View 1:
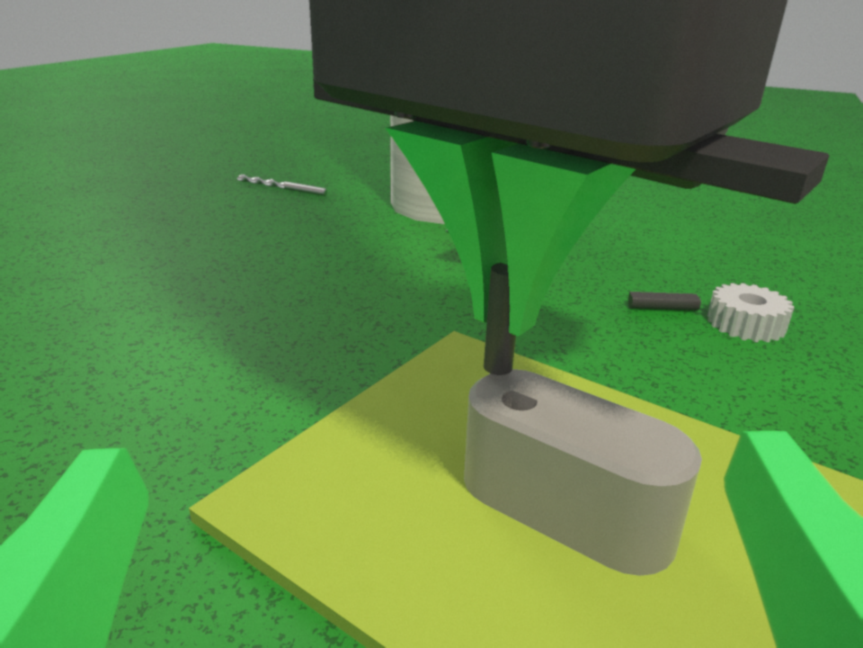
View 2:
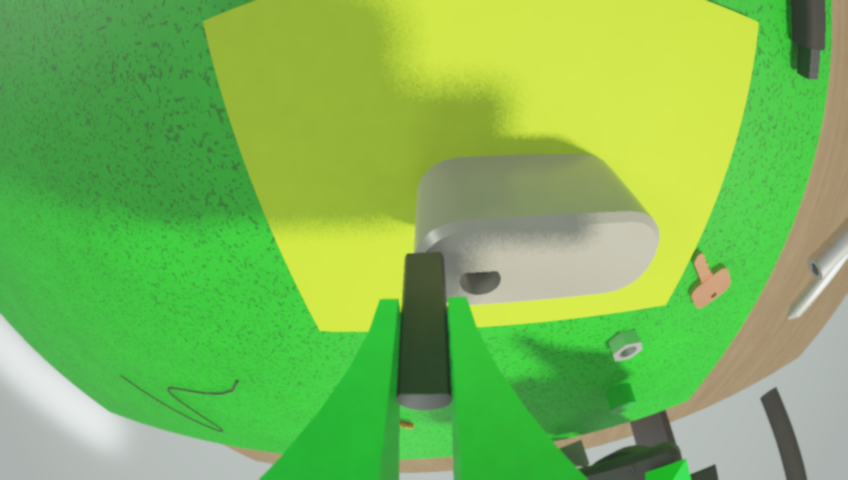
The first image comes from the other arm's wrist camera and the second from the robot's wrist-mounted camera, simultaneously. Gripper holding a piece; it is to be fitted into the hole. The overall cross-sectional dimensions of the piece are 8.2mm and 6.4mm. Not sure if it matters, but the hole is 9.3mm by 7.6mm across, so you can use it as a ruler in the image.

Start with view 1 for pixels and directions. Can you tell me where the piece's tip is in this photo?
(498, 367)

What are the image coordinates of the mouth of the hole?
(519, 400)

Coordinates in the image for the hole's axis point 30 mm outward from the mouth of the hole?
(529, 296)

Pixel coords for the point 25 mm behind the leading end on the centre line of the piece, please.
(505, 285)

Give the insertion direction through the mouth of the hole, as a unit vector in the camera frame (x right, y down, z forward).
[-0.02, 0.88, 0.47]

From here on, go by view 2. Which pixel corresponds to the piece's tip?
(424, 261)

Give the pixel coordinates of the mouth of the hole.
(480, 281)

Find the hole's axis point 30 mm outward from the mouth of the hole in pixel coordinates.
(495, 408)

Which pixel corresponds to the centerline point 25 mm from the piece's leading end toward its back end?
(424, 372)

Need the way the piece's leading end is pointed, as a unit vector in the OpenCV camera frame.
[0.00, -0.64, 0.77]

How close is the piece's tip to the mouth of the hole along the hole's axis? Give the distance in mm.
1.5 mm

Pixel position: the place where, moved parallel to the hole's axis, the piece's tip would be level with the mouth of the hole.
(424, 256)

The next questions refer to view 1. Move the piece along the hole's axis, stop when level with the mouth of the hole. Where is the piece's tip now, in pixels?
(497, 371)

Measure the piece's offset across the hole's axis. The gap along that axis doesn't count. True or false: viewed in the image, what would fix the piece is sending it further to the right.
True

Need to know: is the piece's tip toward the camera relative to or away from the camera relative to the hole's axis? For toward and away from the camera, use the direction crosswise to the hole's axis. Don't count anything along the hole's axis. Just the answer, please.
Away

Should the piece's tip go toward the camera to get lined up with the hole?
Yes

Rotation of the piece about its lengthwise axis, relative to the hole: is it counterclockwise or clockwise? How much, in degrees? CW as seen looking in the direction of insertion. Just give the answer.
Clockwise, 3 deg

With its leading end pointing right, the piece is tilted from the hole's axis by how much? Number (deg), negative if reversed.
-1

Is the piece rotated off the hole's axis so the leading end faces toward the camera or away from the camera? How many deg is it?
Away, 1 deg

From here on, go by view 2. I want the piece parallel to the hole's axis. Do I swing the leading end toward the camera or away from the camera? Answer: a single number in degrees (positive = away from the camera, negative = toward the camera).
+1

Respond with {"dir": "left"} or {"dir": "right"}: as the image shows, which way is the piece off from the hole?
{"dir": "left"}

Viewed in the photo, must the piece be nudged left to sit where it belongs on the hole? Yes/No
No
